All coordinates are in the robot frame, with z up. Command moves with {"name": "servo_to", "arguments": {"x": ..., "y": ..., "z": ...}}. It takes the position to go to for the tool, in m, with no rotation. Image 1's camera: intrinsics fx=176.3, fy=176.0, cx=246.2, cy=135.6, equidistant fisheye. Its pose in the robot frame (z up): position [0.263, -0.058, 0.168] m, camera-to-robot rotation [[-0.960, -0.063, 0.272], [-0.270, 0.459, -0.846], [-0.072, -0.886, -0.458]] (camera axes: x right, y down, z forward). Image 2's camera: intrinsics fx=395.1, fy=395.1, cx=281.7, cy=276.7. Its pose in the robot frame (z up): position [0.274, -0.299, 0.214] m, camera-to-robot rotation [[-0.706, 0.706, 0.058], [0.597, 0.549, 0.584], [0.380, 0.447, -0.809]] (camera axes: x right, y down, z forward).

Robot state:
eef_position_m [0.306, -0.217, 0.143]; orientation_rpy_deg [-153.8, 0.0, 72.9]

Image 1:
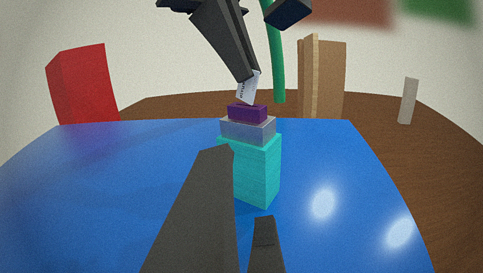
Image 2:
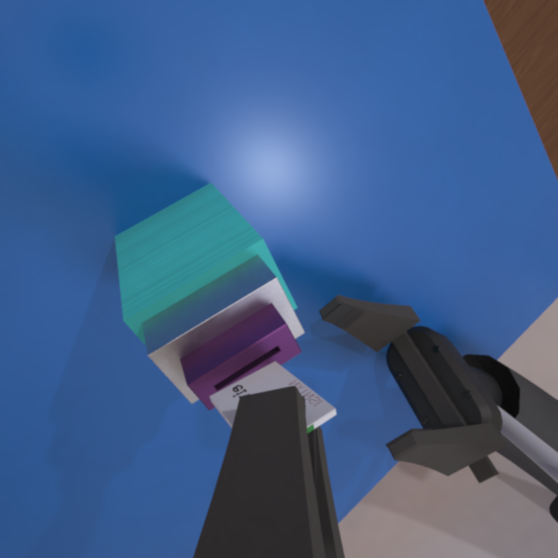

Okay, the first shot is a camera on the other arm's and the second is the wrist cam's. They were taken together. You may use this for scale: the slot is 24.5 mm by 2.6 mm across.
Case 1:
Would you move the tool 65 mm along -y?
{"name": "servo_to", "arguments": {"x": 0.306, "y": -0.282, "z": 0.143}}

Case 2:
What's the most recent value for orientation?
[-153.8, 0.0, 72.9]
